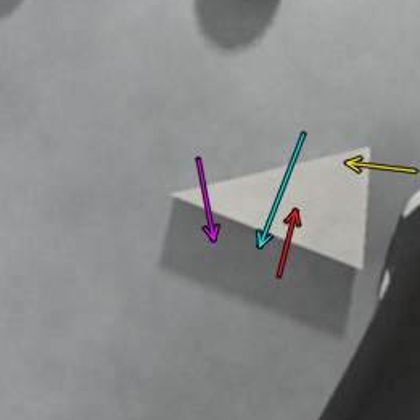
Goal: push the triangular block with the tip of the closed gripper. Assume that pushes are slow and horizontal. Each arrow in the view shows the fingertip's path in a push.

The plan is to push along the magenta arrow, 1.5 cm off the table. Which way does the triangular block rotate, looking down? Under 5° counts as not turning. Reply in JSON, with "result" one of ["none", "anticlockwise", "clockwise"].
{"result": "anticlockwise"}
